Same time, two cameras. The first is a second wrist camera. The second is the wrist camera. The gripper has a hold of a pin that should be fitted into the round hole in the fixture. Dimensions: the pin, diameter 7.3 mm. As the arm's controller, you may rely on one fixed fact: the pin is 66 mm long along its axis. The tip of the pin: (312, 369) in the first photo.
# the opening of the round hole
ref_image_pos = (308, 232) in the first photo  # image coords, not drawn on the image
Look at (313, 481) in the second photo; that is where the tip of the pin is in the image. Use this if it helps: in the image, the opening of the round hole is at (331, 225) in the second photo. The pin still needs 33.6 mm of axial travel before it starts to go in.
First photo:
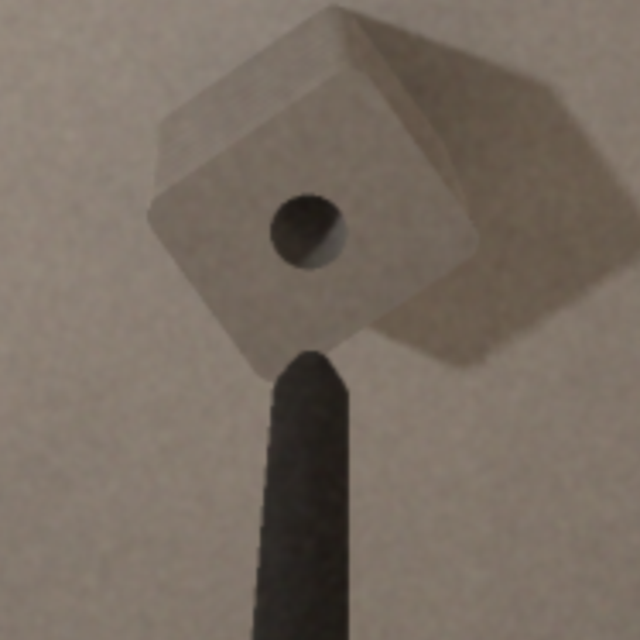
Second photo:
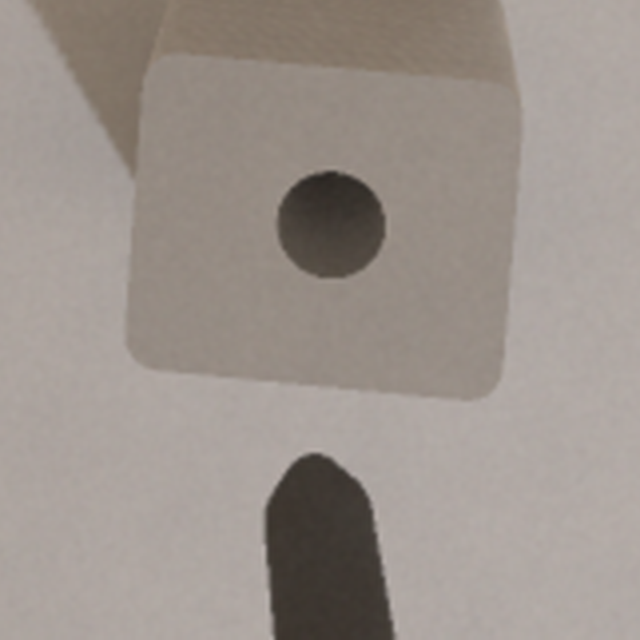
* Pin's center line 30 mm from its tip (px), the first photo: (301, 615)
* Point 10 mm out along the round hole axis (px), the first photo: (313, 273)
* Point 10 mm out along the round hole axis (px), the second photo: (327, 279)
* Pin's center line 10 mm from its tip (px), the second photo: (325, 571)
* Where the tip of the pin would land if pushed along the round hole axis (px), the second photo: (327, 259)
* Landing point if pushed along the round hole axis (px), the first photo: (294, 211)
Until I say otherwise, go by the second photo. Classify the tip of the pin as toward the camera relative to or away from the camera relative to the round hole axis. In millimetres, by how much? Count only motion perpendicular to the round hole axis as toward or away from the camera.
Away, 3.0 mm
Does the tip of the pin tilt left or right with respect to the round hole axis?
Left
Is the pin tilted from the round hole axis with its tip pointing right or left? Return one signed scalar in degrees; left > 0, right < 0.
6
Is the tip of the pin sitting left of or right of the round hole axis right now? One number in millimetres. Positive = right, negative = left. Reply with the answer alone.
-0.1
